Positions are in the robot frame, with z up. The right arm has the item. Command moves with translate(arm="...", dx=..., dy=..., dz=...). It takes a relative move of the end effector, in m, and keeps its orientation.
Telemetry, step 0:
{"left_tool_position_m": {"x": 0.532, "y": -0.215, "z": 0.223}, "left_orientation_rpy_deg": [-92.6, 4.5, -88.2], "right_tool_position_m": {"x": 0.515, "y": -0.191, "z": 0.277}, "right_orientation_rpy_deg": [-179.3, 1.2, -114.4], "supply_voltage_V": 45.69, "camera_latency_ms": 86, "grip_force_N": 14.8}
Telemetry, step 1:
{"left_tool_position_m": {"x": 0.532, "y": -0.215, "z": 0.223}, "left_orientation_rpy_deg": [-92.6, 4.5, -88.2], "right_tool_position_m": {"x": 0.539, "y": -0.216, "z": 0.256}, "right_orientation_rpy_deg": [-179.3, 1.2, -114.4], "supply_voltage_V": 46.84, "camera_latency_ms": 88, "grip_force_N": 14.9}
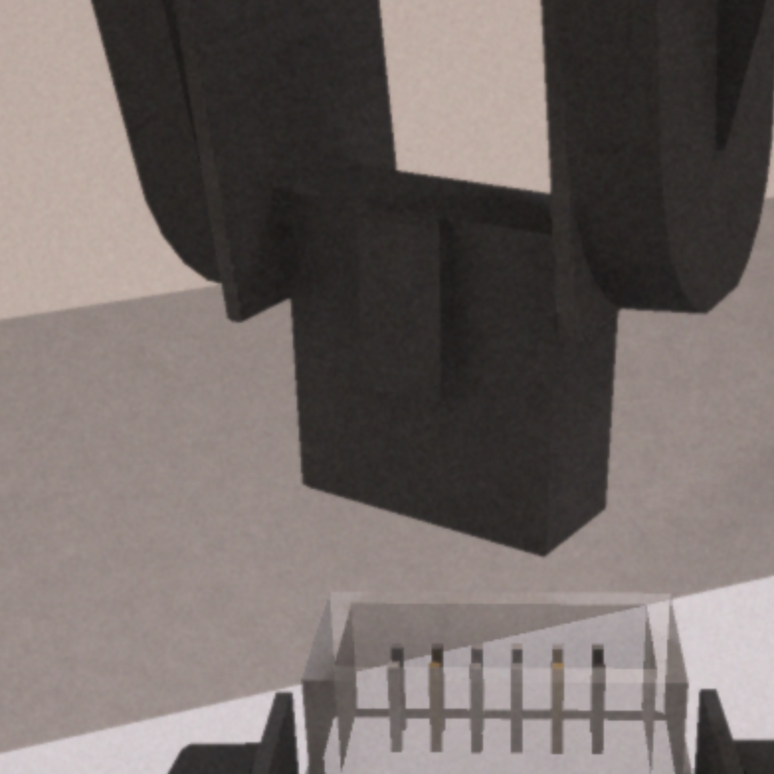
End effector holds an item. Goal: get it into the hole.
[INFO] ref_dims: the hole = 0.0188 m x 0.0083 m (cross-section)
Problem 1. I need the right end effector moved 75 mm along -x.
translate(arm="right", dx=-0.075, dy=0.000, dz=0.000)
